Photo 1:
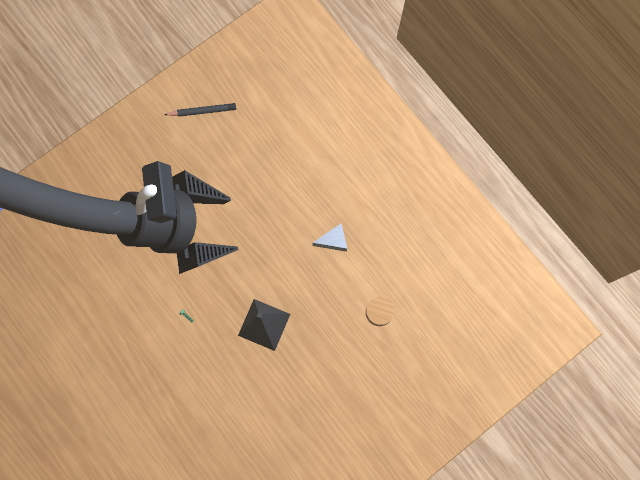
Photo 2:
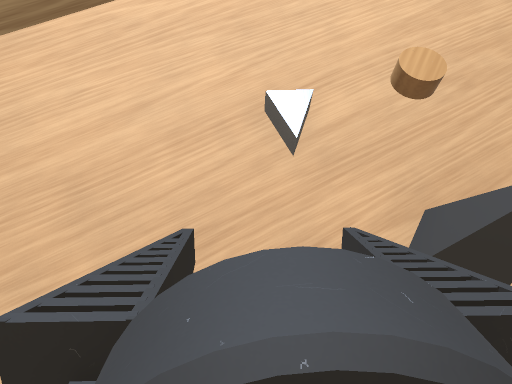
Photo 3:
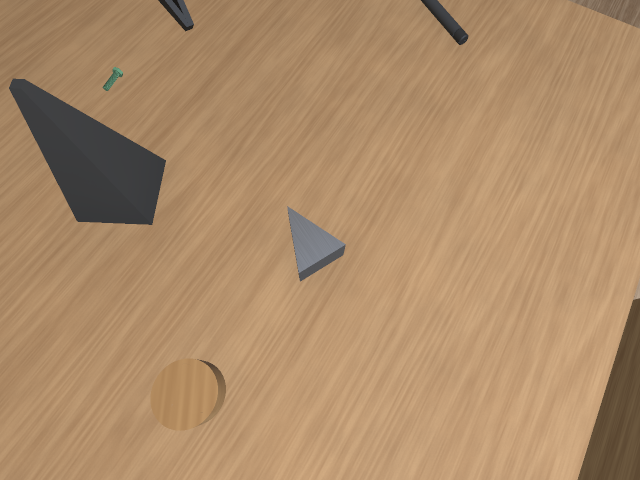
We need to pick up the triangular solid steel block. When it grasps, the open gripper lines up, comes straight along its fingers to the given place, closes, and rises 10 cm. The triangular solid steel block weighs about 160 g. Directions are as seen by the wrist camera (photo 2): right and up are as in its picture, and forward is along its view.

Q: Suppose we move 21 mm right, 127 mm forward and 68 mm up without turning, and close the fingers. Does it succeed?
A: Yes.

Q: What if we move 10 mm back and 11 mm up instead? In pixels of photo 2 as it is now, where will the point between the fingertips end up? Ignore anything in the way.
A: [269, 220]

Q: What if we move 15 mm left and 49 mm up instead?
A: [233, 129]

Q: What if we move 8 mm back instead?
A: [269, 247]

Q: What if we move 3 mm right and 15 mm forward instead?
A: [273, 240]
